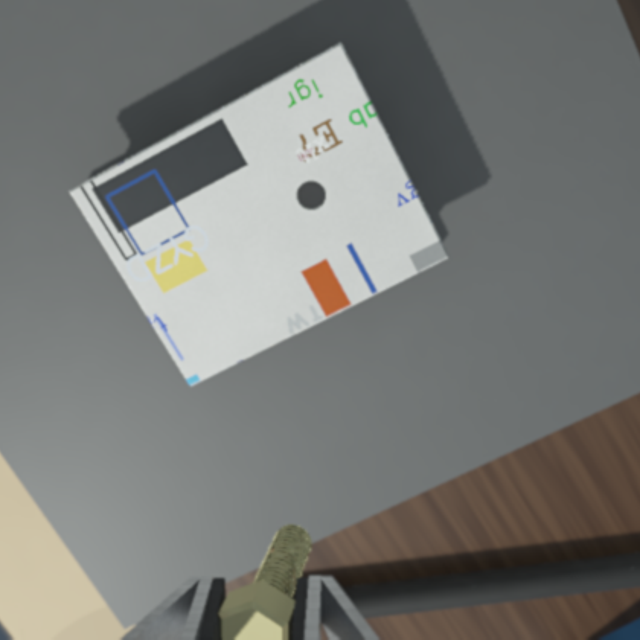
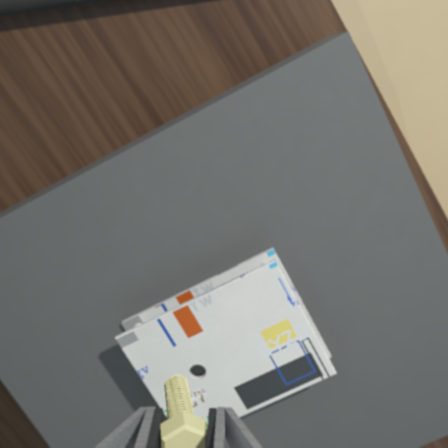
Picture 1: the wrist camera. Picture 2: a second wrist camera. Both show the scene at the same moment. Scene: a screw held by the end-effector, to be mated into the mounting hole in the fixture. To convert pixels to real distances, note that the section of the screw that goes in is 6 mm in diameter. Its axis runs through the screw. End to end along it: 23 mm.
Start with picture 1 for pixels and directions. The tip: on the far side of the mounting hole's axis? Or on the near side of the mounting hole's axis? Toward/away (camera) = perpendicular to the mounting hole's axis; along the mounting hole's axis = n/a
far side

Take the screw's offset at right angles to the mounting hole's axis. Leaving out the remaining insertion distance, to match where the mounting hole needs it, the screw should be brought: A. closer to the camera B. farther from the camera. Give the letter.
A

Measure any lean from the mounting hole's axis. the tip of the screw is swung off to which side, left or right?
right

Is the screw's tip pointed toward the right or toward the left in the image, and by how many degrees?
Toward the right, 11°
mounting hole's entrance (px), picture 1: x=311, y=195
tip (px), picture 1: x=293, y=540
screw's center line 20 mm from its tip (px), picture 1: x=257, y=625
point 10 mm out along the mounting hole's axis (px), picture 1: x=309, y=204
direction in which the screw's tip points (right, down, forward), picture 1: [0.19, -0.27, 0.95]
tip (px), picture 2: x=176, y=384
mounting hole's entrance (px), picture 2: x=197, y=372
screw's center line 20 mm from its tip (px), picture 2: x=184, y=440
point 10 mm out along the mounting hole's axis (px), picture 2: x=195, y=387
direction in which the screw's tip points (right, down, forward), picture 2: [-0.19, -0.27, 0.94]
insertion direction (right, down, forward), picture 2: [0.00, -0.27, 0.96]
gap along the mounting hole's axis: 70 mm
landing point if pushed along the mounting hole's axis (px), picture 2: x=197, y=273
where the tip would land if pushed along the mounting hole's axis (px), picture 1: x=310, y=367
